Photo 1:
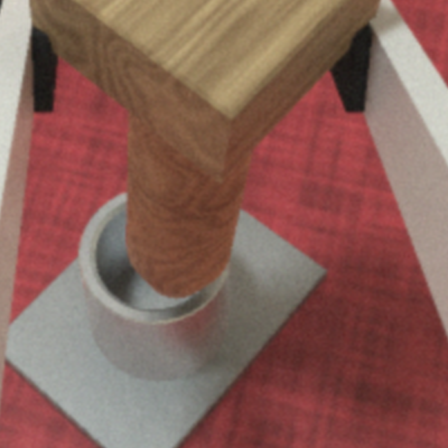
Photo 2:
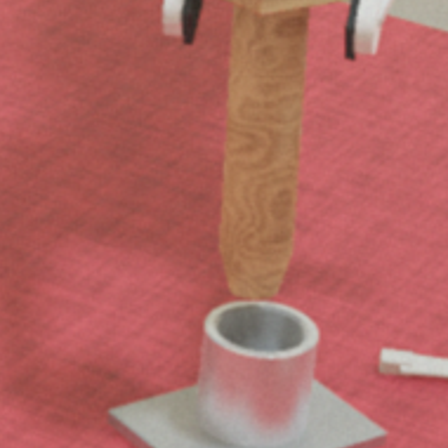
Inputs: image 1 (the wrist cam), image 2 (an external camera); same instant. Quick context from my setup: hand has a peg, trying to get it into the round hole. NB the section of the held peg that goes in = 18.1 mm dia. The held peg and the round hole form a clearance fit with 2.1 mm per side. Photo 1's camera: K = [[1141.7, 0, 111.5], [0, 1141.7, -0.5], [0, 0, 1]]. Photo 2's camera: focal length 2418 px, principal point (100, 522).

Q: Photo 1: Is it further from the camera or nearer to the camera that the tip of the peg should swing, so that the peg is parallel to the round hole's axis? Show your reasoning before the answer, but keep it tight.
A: If it were straight, the peg would be seen about 27° from end-on
It's seen about 22° from end-on
Its back end leans 27 - 22 = 5° nearer to the camera, so its tip points further from the camera
So: nearer
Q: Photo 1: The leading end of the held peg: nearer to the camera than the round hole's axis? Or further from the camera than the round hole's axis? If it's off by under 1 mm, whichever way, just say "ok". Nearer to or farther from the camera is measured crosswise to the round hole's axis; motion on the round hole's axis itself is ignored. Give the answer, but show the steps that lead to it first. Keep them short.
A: Photo 1: tip at (175, 266), round hole at (154, 251)
Photo 2: tip at (253, 290), round hole at (261, 327)
Let g be the gap along the axis, d the offset away from photo 1's camera, and s the offset to the right in photo 1
s ≈ 3.8 mm
In photo 1 it looks -2.8 mm out along the axis: 0.47 g + 0.88 d - 0.02 s = -2.8
In photo 2 it looks 9.1 mm out along the axis: 0.88 g - 0.48 d + 0.04 s = 9.1
Solving: g = 6.6 mm, d = -6.6 mm
So: nearer
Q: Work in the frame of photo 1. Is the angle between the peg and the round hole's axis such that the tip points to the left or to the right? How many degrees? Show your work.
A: Tip at (175, 266)
50 mm back along its center line: (191, 130)
If it were straight, that would be at (167, 103)
The difference has a component of 22.1 px to the right
At about 6.95 px/mm, that's 22.1 / 6.95 = 3.2 mm
Its back end leans asin(3.2 / 50) = 4° that way, so its tip points to the left
So: 4 deg left
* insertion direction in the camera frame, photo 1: [0.07, 0.65, 0.76]
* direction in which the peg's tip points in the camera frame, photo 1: [0.00, 0.58, 0.82]
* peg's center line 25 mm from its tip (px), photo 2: (259, 195)
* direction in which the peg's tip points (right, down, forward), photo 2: [-0.03, 0.89, 0.46]
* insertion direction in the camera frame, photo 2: [-0.07, 0.83, 0.55]
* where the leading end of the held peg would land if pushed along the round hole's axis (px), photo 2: (250, 313)
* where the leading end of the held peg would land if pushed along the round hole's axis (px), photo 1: (176, 283)
